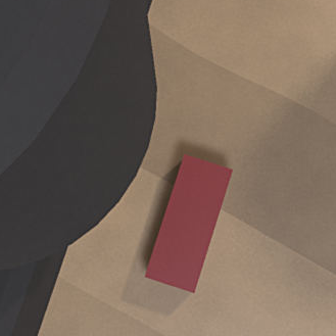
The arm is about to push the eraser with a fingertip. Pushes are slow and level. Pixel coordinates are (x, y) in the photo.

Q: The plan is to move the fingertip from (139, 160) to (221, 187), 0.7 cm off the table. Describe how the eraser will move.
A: It slides, and turns clockwise by about 40° (seen from above).
